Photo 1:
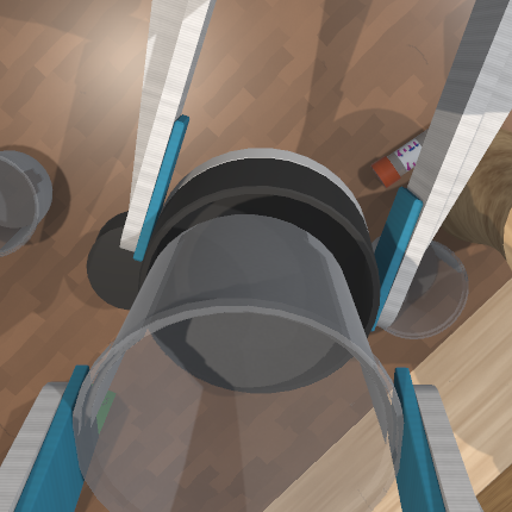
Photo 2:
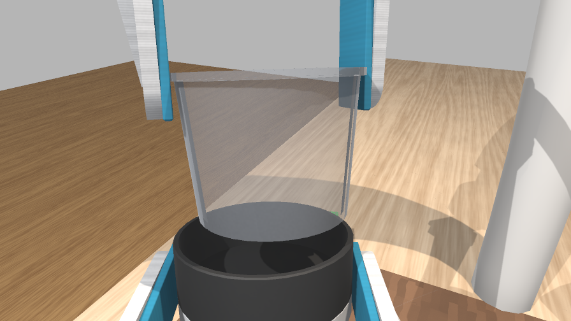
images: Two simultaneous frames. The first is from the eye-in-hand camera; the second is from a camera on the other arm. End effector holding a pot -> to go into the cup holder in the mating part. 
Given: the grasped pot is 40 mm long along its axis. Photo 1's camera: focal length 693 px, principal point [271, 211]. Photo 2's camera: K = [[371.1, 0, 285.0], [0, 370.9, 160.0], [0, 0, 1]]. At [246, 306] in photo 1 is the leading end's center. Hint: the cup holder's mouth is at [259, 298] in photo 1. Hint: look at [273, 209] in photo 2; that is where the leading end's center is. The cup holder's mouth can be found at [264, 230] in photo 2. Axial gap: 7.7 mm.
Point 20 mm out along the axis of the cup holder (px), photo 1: [256, 352]
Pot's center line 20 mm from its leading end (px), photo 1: [243, 366]
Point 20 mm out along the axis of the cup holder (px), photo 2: [262, 167]
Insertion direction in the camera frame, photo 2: [0.02, 0.97, 0.23]
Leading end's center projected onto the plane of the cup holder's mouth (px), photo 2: [274, 233]
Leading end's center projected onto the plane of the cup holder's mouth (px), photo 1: [248, 287]

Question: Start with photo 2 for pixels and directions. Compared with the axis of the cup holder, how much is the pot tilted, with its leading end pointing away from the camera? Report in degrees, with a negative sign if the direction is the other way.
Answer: -0.1

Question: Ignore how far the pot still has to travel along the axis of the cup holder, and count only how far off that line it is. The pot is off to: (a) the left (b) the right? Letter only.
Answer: b

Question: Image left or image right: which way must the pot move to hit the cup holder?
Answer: Image left

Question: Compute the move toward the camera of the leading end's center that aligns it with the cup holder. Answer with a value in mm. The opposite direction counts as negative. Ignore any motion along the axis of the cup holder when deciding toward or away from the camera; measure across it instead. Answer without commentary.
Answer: -2.0
